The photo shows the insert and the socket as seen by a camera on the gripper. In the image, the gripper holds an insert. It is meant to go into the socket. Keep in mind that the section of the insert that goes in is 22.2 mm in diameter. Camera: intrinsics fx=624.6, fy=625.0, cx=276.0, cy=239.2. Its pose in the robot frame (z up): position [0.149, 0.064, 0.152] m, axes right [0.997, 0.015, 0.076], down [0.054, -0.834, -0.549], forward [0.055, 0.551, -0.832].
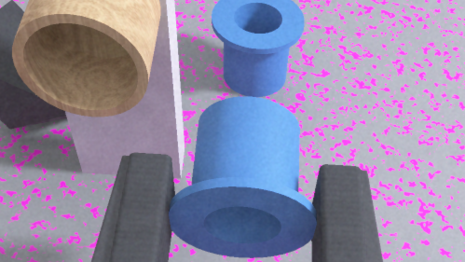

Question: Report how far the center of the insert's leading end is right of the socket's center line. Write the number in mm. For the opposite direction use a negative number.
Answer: 36
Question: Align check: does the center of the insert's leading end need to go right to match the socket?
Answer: No
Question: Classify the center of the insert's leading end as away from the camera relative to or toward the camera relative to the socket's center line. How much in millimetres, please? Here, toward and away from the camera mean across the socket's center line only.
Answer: Away, 4 mm
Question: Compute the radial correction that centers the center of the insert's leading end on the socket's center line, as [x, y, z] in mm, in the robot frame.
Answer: [-35.0, 0.0, 9.9]
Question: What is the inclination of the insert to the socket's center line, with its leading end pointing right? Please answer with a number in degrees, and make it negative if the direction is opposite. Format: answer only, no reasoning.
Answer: -1
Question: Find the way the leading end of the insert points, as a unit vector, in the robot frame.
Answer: [0.01, 0.99, 0.11]
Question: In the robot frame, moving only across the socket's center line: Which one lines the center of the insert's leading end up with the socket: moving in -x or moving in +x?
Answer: -x
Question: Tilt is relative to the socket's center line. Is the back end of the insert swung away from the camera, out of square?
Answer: Yes
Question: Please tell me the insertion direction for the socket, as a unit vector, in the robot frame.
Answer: [0.00, 1.00, 0.00]
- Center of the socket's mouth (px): (81, 69)
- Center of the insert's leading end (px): (249, 129)
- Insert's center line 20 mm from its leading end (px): (243, 209)
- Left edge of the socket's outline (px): (23, 58)
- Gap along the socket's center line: 4 mm
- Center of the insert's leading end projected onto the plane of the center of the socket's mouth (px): (249, 115)
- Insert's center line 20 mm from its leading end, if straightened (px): (245, 203)
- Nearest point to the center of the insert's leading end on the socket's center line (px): (77, 84)
